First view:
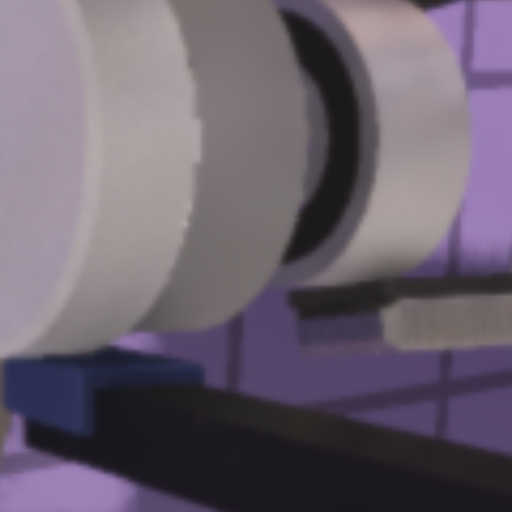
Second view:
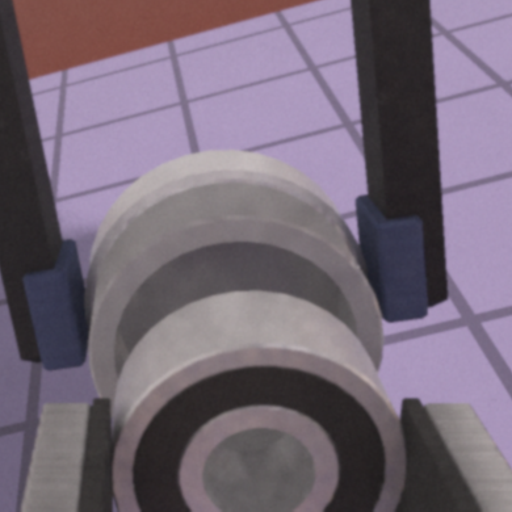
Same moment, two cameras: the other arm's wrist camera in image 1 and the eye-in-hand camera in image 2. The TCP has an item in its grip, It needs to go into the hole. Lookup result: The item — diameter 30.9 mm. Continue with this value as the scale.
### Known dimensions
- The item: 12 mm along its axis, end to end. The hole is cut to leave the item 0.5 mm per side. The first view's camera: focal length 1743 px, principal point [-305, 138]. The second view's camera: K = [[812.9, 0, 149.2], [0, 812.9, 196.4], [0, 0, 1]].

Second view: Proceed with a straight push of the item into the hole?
Yes. It's lined up and straight, so slide it straight in.
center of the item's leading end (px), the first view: [270, 136]
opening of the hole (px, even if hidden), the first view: [177, 137]
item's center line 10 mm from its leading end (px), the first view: [347, 136]
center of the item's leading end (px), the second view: [246, 409]
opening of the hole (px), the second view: [236, 353]
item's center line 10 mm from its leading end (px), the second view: [256, 465]
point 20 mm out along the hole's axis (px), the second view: [254, 451]
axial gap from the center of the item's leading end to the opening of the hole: 0.012 m
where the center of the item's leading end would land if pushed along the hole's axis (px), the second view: [236, 356]
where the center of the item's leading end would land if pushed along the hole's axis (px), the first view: [174, 137]
